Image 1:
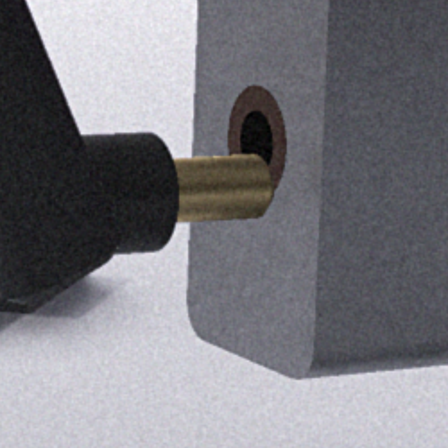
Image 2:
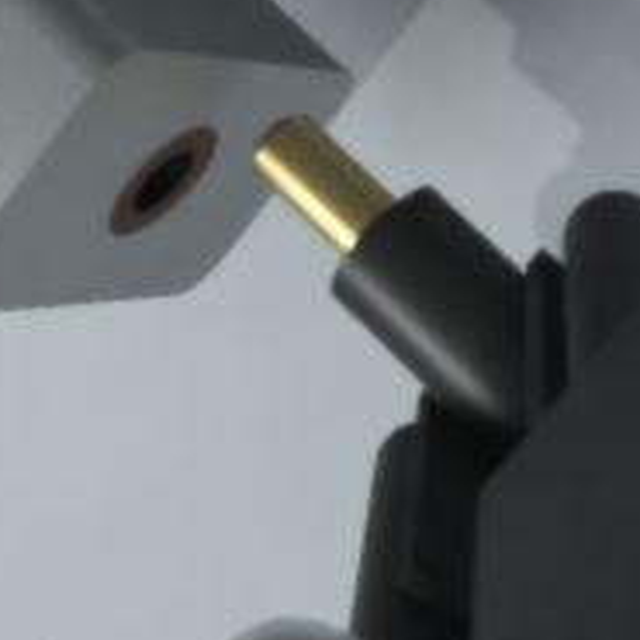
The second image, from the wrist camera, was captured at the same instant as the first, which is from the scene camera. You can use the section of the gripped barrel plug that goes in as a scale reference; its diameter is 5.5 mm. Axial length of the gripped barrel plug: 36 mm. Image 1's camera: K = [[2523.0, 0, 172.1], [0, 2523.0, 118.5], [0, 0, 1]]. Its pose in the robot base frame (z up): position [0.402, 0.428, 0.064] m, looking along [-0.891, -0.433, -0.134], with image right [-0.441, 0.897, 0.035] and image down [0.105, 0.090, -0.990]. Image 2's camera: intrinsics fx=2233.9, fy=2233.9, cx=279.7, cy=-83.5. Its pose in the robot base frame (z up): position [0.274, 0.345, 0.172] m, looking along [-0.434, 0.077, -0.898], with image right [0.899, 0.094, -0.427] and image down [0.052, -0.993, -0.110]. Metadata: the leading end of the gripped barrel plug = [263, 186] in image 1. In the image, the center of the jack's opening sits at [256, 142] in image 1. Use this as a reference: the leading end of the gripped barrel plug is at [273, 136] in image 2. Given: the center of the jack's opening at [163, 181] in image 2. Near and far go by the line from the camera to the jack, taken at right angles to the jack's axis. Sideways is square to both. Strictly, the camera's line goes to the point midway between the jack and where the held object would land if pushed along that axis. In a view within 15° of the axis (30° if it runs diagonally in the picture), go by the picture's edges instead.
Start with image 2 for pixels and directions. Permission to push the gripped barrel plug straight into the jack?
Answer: No. Move the gripped barrel plug 7.7 mm down in the image. Then push it straight in.
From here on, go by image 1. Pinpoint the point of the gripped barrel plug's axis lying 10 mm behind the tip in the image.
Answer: [160, 191]
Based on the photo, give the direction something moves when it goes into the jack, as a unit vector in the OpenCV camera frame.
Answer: [0.88, -0.03, 0.48]
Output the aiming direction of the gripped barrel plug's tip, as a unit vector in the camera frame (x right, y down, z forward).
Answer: [0.88, -0.03, 0.48]
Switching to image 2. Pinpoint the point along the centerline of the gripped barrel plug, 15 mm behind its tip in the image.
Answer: [424, 281]
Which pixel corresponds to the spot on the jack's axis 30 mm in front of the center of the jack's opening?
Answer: [467, 485]
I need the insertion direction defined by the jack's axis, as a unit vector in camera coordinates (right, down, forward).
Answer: [-0.68, -0.61, 0.40]
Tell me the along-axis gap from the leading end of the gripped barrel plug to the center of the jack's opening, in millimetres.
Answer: 3.5
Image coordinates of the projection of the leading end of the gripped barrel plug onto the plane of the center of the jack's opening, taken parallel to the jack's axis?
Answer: [240, 104]
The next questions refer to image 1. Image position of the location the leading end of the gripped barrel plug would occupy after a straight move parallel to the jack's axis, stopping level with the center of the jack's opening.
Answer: [297, 184]
